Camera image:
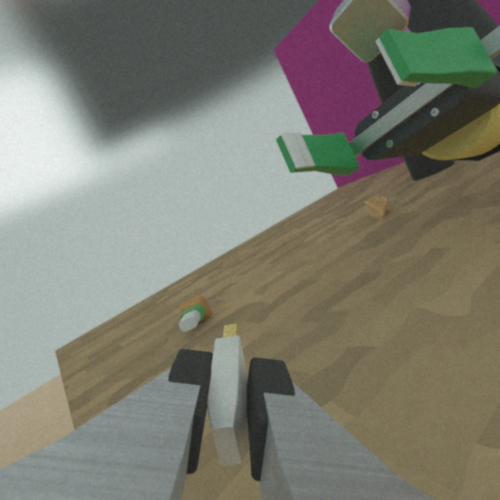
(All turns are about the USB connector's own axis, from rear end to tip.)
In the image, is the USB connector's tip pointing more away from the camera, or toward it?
away

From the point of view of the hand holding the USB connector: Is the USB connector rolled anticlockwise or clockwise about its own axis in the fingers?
anticlockwise
